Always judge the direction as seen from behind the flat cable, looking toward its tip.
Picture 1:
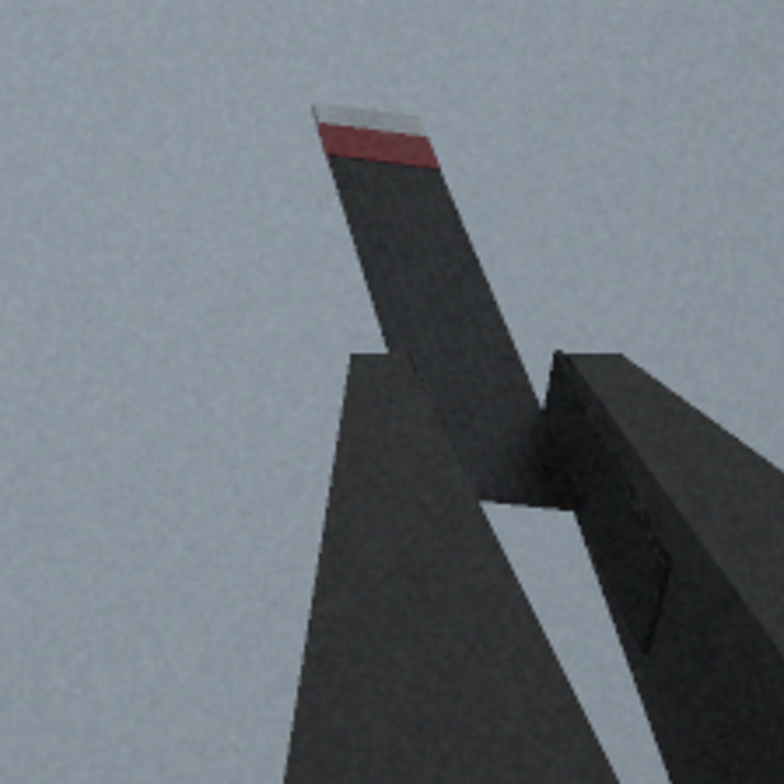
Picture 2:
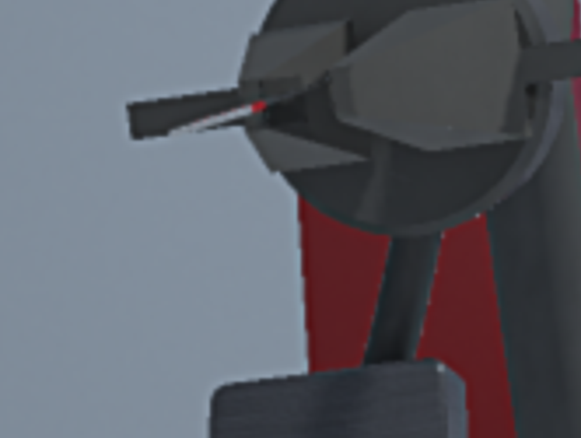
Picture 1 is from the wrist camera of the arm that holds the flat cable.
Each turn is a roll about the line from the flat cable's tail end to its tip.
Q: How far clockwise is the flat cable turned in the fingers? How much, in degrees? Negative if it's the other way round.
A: +9
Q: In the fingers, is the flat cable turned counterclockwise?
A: No
